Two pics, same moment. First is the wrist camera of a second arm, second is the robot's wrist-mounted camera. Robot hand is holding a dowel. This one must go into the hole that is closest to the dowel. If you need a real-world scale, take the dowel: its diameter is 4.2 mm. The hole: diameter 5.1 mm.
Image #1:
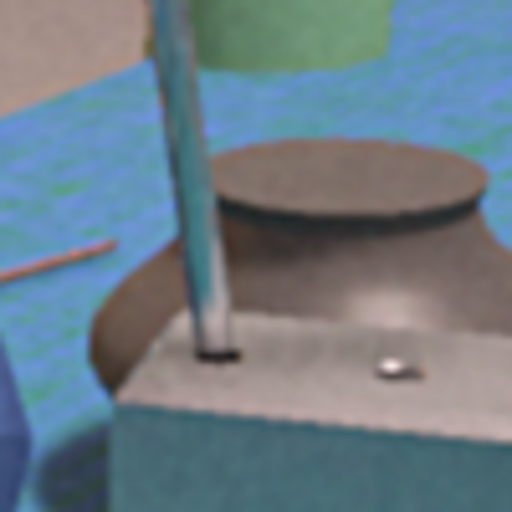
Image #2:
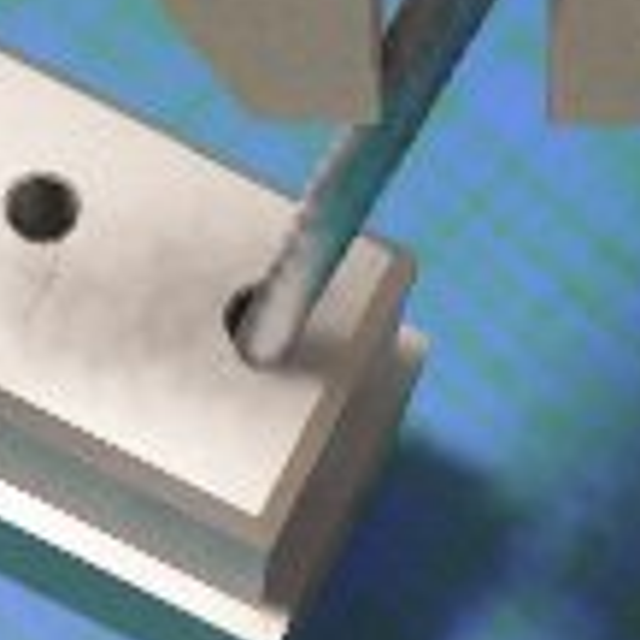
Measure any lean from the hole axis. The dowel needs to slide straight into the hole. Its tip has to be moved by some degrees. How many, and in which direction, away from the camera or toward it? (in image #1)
4 degrees, toward the camera.

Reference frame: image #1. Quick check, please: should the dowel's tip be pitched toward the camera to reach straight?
Yes

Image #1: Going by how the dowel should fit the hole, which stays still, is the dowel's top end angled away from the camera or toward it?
The top end is angled 4 degrees toward the camera.

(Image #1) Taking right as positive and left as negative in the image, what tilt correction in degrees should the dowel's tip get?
-9°

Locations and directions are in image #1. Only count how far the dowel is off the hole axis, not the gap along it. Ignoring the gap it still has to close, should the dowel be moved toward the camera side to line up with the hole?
Yes
